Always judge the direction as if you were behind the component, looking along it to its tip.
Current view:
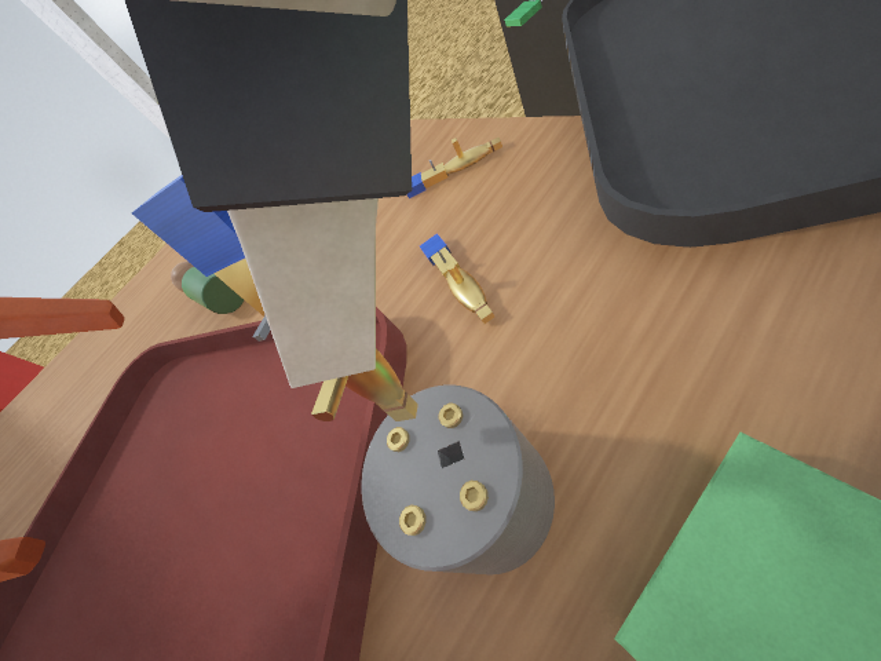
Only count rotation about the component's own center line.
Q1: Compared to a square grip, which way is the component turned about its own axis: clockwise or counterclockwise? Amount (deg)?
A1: clockwise, 31.8 deg
